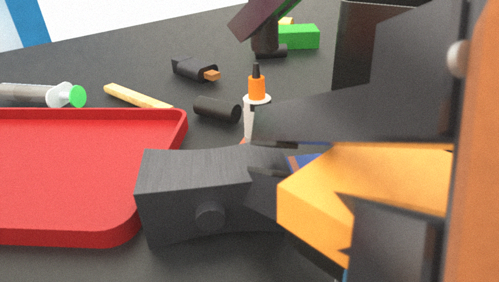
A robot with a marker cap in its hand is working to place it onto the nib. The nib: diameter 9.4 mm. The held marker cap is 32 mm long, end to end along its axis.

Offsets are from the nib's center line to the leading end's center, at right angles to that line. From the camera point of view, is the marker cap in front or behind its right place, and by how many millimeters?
In front, 4.5 mm
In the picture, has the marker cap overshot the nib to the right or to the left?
It has overshot to the right.
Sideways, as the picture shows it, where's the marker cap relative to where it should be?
Too far right
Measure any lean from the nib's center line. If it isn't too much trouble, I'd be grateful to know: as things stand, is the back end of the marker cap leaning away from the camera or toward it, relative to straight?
Toward
